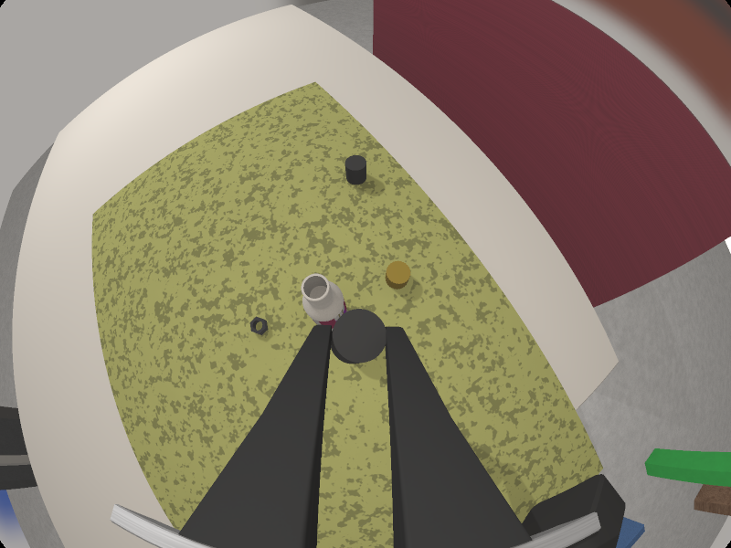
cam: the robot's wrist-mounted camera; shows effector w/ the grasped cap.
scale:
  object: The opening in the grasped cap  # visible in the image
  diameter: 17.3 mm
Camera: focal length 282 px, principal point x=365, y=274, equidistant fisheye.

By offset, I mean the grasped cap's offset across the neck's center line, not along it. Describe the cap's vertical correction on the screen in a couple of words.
Move it up
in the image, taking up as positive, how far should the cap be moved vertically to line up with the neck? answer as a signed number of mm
+32.4 mm
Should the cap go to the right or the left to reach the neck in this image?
The left
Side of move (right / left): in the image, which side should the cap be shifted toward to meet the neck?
Left
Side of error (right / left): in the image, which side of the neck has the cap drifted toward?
Right
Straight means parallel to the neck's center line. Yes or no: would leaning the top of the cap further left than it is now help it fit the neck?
yes
